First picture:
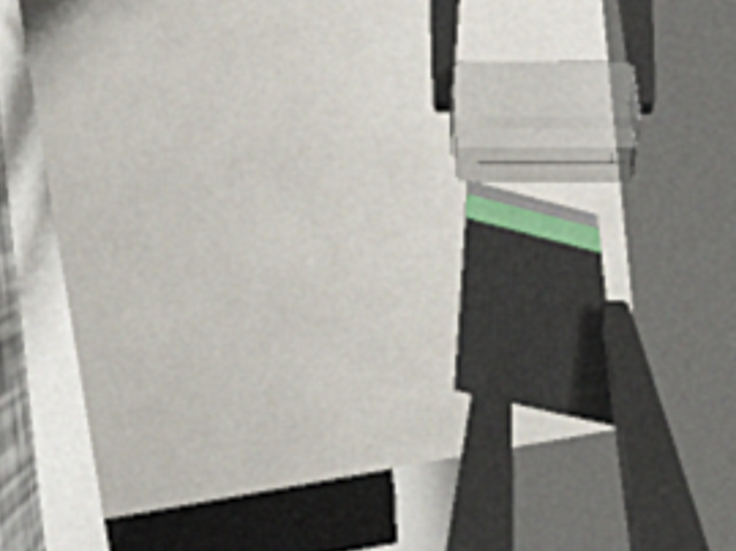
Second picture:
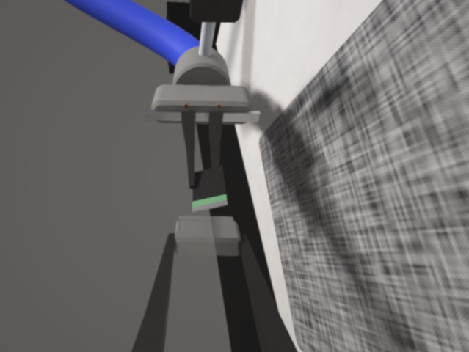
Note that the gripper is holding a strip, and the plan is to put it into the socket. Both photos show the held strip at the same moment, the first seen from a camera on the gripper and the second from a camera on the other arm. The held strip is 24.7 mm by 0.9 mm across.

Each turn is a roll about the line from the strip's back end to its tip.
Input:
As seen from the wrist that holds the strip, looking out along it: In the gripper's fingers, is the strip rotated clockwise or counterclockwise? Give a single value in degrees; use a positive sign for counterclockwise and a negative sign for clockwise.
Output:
-19
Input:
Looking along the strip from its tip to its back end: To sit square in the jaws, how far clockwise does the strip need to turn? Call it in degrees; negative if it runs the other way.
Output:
19
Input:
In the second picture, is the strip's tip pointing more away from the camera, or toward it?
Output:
toward
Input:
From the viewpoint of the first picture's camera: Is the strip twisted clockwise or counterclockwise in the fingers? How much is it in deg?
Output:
clockwise, 19 degrees
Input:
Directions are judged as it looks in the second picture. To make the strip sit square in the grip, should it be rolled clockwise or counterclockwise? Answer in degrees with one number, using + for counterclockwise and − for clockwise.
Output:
-19
